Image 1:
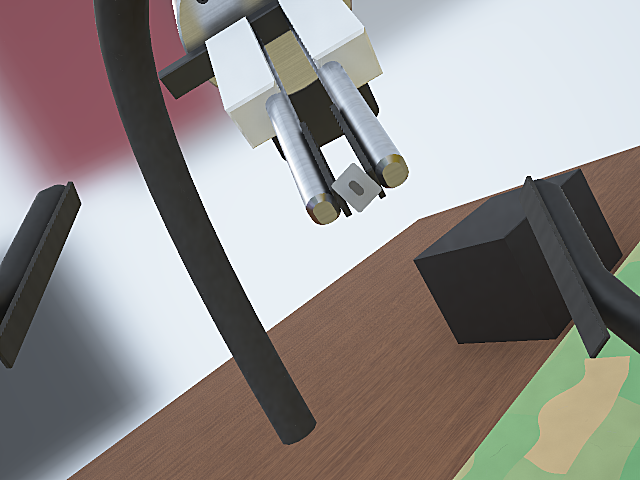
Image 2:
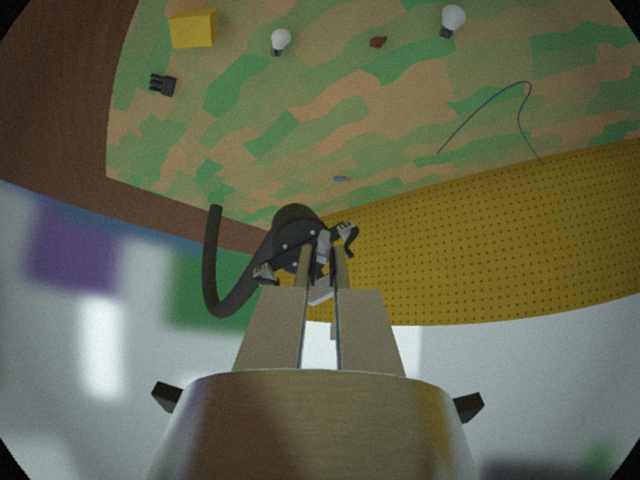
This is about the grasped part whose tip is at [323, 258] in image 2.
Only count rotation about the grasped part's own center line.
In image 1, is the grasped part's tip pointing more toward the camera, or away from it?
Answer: toward

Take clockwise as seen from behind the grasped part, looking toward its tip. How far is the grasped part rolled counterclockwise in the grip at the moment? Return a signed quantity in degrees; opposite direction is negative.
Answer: -18
